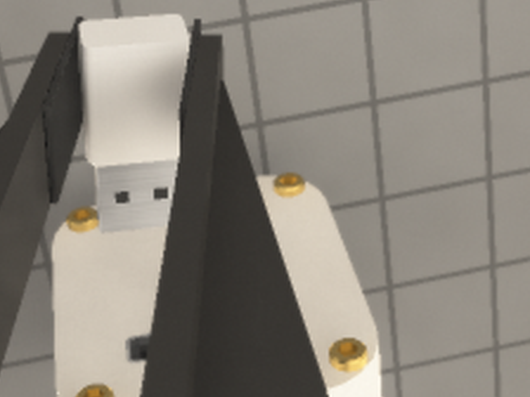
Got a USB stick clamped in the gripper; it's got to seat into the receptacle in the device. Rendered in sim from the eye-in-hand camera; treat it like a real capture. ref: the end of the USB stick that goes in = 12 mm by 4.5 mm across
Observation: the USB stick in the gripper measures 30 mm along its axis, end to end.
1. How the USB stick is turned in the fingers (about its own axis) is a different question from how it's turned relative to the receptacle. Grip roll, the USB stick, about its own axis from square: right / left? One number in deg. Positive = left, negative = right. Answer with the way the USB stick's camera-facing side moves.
-13
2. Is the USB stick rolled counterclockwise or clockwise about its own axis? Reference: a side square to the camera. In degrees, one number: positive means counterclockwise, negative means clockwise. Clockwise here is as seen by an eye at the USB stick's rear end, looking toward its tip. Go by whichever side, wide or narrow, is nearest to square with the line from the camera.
5
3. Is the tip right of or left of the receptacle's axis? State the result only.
left
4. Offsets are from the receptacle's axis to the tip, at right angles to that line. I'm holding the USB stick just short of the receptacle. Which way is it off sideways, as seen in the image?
Left.
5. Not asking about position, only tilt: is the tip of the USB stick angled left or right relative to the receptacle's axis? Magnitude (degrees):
left, 6 degrees
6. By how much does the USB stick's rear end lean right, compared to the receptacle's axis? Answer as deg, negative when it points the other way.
6
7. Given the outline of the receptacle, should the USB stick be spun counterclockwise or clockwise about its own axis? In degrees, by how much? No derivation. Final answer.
clockwise, 2 degrees
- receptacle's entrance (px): [171, 342]
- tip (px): [141, 220]
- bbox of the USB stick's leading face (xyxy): [96, 207, 185, 234]
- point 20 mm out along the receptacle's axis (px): [154, 233]
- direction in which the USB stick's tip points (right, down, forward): [-0.01, 0.90, 0.44]
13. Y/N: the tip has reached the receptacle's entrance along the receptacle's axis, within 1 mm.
no
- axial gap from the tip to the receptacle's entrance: 22 mm
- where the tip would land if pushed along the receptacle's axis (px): [160, 344]
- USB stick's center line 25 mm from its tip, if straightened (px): [116, 64]
